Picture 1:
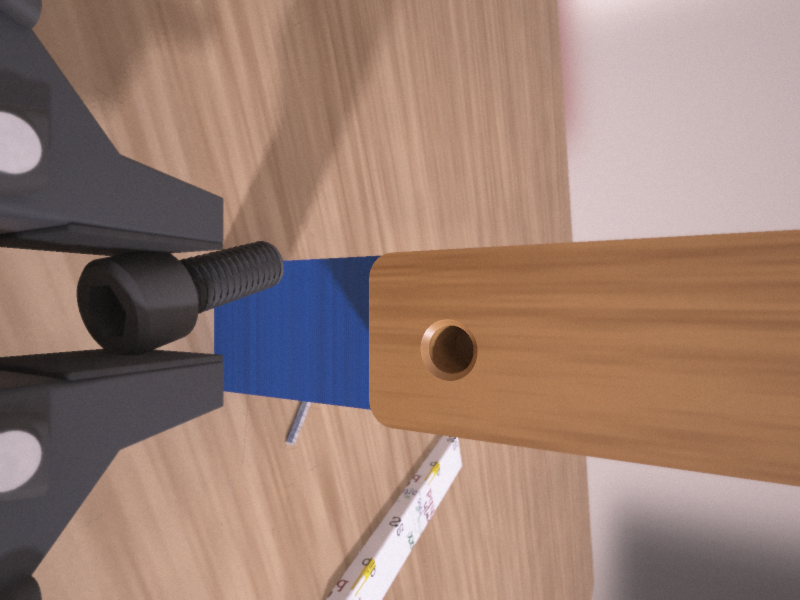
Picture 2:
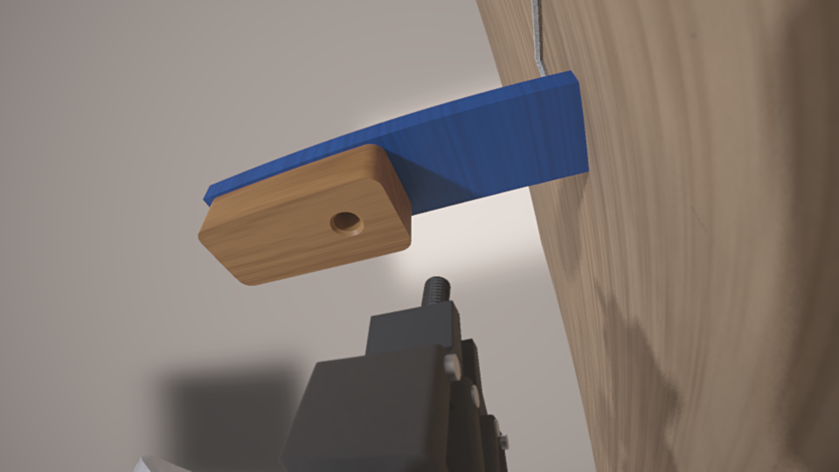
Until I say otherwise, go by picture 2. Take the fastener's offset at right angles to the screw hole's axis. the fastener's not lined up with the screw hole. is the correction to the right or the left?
to the left
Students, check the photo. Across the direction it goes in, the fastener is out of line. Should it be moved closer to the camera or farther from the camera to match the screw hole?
Closer
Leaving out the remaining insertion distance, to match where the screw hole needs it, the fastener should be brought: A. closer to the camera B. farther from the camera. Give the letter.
A
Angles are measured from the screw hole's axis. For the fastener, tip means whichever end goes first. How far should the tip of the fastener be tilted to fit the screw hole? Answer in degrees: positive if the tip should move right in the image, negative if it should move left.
-8°
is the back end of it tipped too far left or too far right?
left
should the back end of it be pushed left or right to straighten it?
right
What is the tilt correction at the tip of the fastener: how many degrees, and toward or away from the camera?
13° toward the camera
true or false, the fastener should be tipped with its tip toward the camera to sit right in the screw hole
true
